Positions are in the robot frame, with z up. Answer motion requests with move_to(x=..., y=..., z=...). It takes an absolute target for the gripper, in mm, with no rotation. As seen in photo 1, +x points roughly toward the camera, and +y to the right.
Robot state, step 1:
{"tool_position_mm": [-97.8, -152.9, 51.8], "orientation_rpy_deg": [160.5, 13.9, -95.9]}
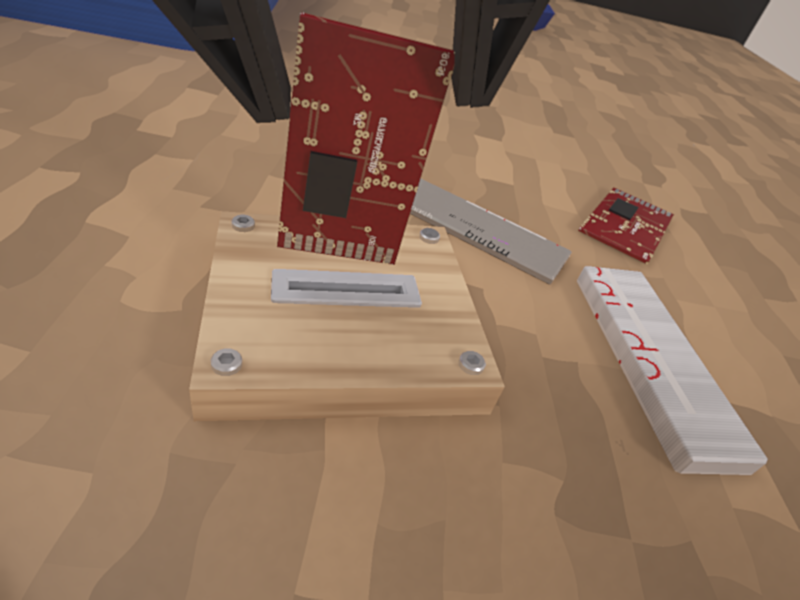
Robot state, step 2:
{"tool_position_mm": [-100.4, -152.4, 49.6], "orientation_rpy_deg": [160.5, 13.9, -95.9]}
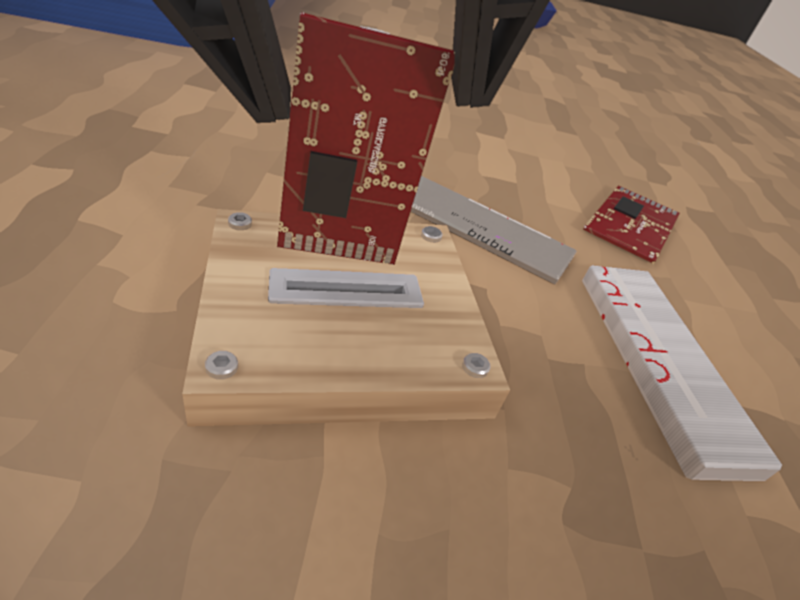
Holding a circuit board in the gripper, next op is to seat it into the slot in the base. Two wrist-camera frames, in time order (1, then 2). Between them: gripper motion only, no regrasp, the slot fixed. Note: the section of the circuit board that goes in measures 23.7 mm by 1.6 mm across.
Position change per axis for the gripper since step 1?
[-2.6, 0.5, -2.2]
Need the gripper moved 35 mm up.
move_to(x=-100.4, y=-152.4, z=84.6)
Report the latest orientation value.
[160.5, 13.9, -95.9]
